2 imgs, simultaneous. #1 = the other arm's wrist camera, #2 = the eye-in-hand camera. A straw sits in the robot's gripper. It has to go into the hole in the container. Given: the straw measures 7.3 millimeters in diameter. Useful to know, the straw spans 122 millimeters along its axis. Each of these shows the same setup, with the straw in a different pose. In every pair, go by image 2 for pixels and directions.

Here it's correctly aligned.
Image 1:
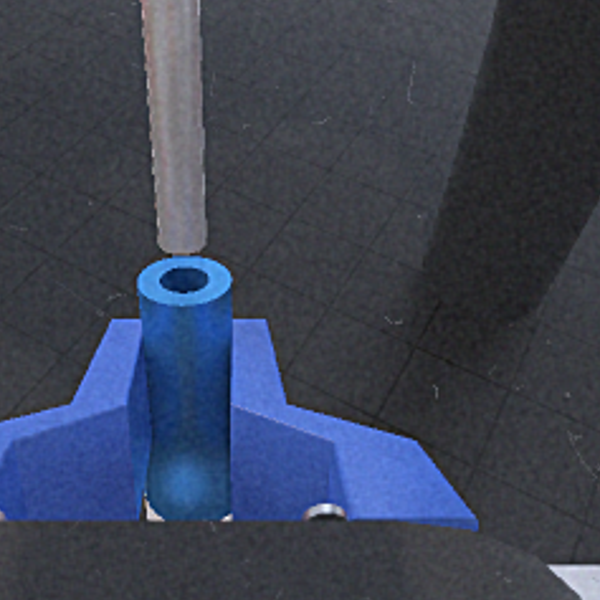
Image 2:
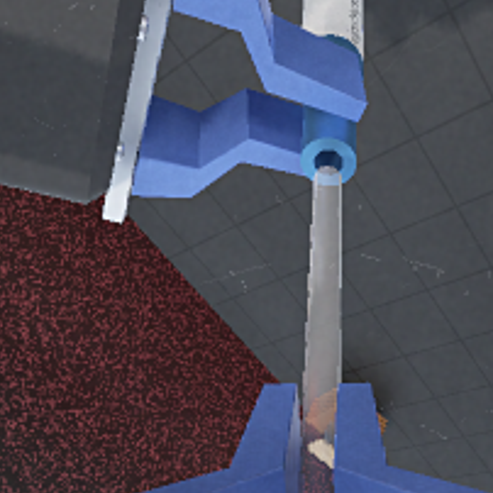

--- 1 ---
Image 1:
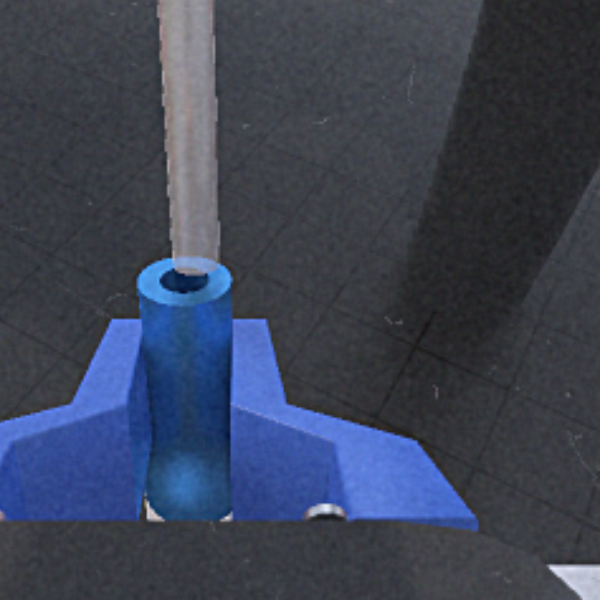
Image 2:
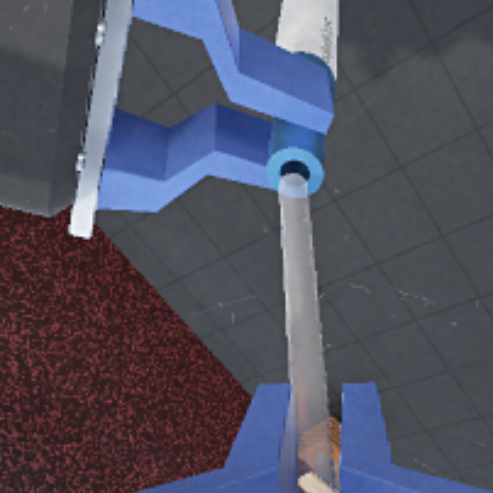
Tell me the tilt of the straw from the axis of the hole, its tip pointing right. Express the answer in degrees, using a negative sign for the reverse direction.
-6
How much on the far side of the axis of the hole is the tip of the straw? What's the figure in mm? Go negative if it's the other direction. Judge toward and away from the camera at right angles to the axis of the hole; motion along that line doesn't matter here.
1.9
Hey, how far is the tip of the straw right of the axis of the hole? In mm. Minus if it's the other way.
-0.2
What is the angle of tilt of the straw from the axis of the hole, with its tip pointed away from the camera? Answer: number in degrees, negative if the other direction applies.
-1
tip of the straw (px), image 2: (293, 185)
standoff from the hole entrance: 2.5 mm
